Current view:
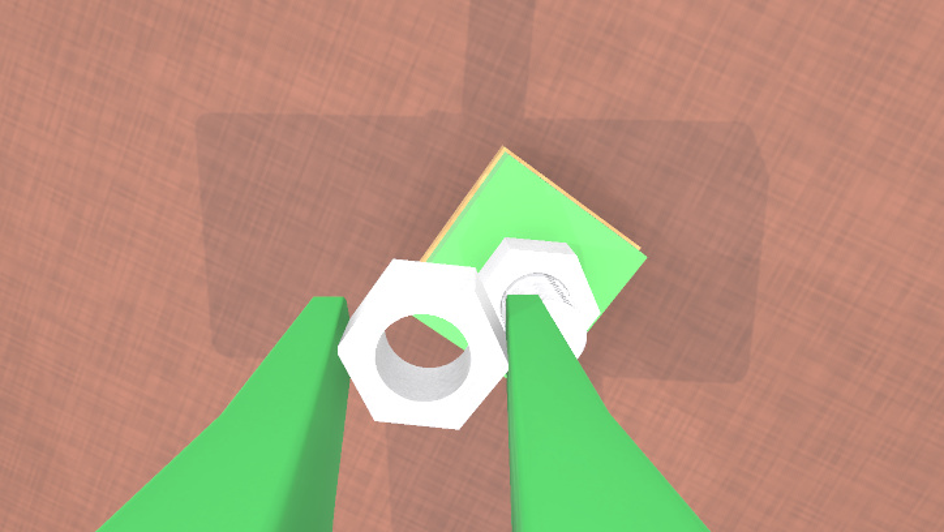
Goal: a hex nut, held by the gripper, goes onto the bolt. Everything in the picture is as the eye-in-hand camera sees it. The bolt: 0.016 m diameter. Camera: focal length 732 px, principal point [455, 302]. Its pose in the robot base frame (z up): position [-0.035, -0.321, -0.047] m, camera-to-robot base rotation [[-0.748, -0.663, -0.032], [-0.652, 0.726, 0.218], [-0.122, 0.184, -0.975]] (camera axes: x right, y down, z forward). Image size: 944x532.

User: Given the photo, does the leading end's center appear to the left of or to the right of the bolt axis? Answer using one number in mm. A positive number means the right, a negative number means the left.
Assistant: -22.4
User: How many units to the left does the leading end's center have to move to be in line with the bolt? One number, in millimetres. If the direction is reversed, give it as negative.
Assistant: -22.4
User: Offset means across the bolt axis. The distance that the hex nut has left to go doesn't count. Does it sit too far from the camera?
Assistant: No.
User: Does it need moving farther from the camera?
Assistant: Yes.
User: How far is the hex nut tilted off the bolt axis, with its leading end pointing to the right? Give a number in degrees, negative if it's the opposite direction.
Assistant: 3.6
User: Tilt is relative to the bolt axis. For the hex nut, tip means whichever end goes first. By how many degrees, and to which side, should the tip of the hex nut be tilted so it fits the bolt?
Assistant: 3.6° to the left
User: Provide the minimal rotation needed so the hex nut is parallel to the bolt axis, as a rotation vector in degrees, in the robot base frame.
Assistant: [5, 0, 1]
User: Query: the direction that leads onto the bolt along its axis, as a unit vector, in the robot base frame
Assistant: [0.17, 0.02, -0.98]
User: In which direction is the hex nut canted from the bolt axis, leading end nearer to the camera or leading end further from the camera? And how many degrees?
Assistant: 3.2° nearer
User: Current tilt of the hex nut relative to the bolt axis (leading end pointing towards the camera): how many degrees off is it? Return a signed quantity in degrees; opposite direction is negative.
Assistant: 3.2
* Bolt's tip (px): [548, 337]
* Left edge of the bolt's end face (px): [513, 344]
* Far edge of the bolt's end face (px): [554, 370]
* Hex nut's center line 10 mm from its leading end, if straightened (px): [427, 346]
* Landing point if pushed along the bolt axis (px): [428, 315]
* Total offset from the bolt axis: 24.3 mm
